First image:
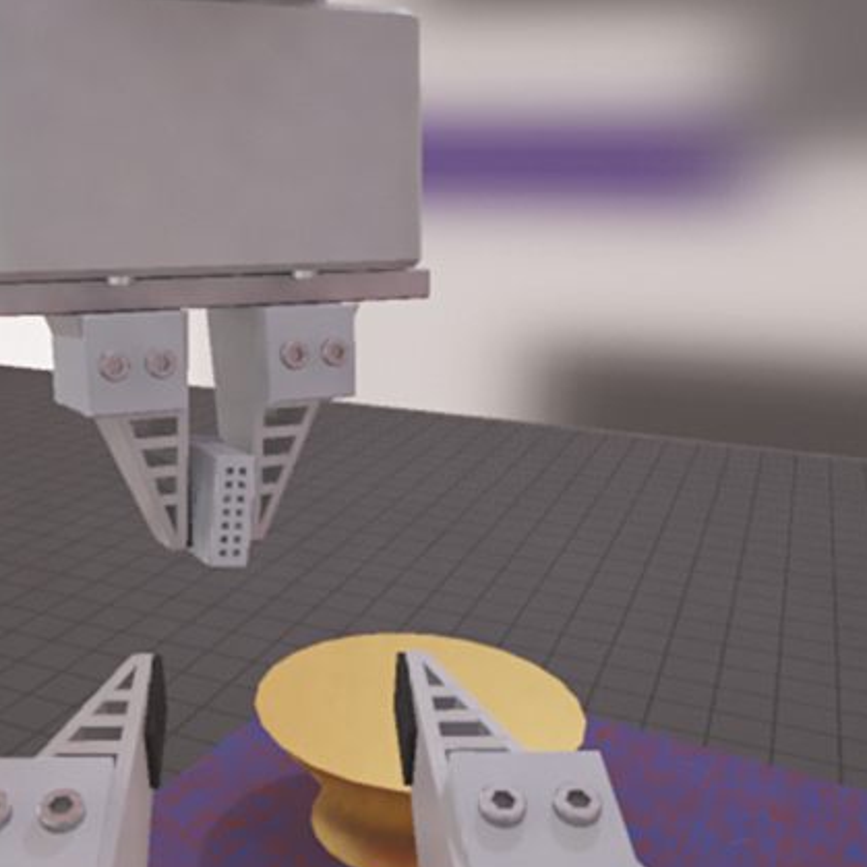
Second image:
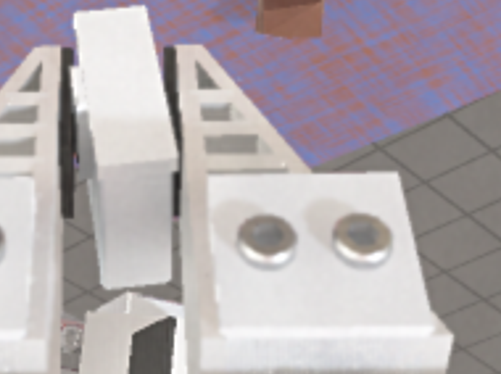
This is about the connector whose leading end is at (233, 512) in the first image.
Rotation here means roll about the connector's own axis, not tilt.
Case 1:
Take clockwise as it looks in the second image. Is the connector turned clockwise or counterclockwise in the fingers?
Counterclockwise
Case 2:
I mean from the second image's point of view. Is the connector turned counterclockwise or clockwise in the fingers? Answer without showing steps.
Counterclockwise
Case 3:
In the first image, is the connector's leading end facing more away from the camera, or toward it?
Toward
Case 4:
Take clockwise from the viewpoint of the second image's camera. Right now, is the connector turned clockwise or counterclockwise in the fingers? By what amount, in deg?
Counterclockwise, 7°
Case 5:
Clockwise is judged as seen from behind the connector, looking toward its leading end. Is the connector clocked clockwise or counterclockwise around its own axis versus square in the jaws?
Counterclockwise
